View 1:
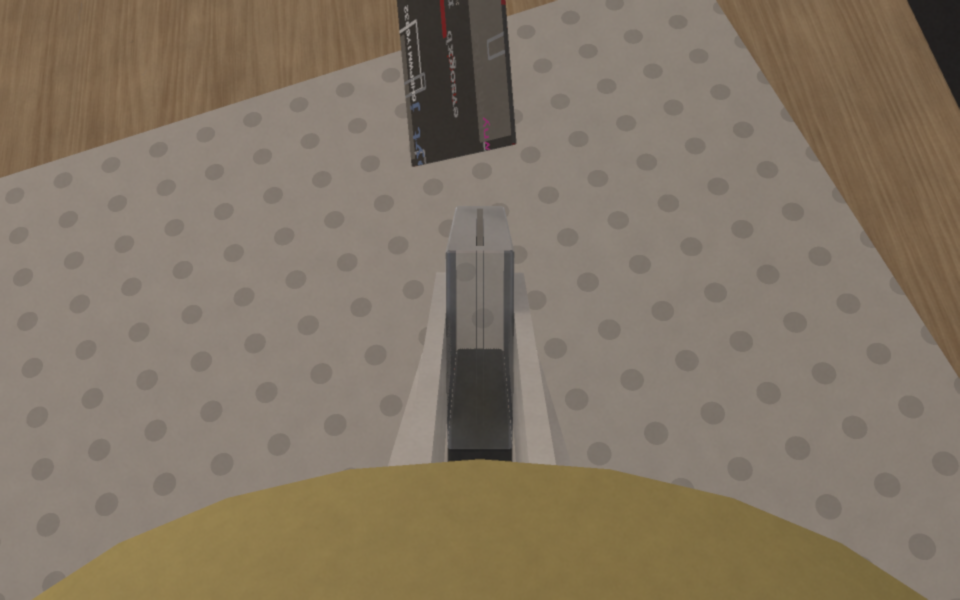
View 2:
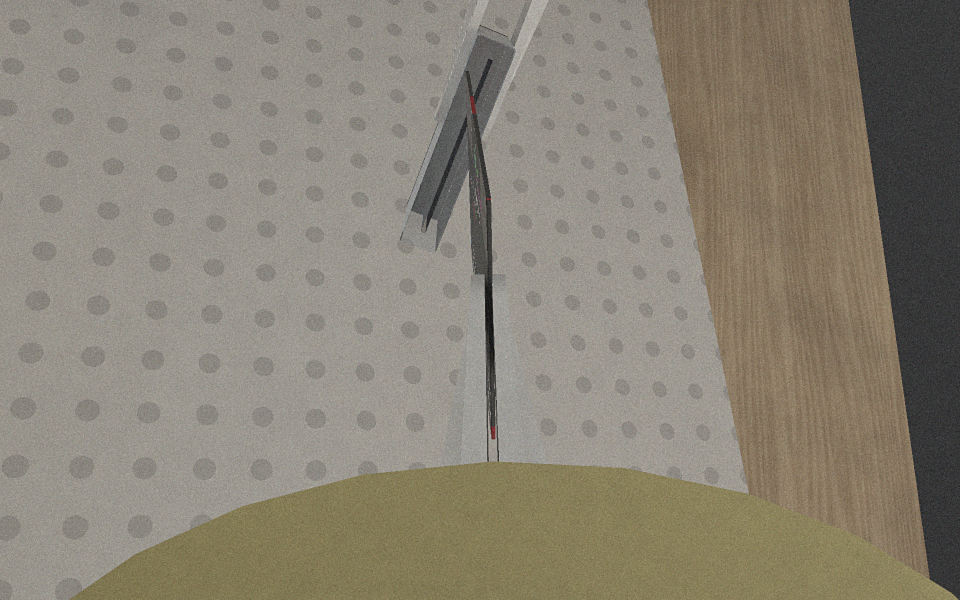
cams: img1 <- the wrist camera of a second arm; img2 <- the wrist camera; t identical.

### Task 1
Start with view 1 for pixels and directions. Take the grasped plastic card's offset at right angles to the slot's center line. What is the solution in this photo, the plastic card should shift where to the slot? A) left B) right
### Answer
B
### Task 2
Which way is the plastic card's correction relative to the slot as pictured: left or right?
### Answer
Right
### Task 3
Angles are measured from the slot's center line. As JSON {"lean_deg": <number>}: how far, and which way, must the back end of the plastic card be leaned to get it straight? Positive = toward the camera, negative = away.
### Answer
{"lean_deg": 7}
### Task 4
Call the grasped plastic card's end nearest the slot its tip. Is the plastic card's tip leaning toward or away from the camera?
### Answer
It's leaning toward the camera.
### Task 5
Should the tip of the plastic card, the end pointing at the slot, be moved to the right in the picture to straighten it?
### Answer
No
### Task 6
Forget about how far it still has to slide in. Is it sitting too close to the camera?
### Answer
No
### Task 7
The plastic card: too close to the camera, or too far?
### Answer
Too far
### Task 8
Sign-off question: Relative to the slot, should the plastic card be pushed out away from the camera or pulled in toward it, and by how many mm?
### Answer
In toward the camera, 1 mm
